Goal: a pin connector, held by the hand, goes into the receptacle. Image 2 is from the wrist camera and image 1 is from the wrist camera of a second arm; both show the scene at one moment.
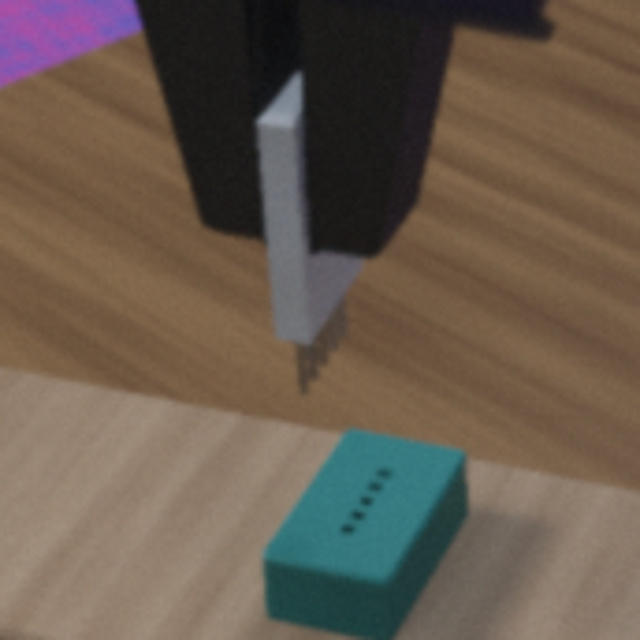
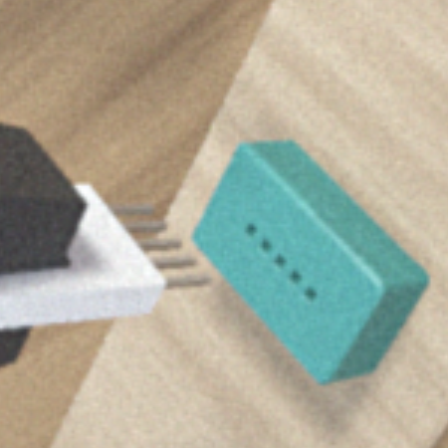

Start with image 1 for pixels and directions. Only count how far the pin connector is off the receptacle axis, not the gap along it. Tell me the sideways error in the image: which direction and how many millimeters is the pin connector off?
Left, 3.7 mm
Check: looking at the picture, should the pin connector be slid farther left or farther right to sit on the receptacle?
Farther right
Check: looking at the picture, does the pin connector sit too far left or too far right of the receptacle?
Too far left
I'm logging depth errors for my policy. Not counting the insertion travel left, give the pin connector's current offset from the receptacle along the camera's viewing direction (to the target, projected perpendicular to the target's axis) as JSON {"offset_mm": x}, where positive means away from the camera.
{"offset_mm": 1.2}
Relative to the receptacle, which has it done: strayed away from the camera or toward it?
away
